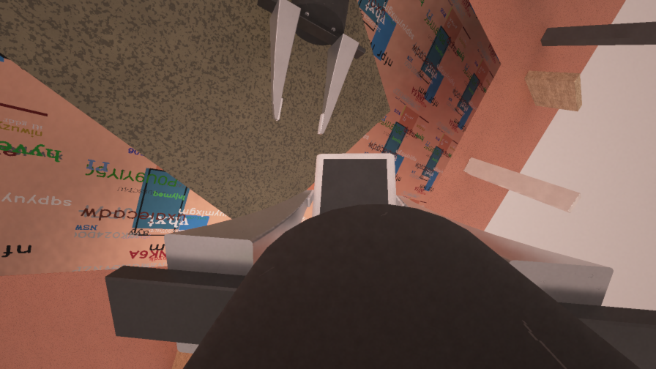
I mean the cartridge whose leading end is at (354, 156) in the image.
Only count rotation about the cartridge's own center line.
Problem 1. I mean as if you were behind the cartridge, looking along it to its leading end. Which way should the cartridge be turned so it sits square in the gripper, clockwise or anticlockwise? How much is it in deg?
Clockwise, 5°
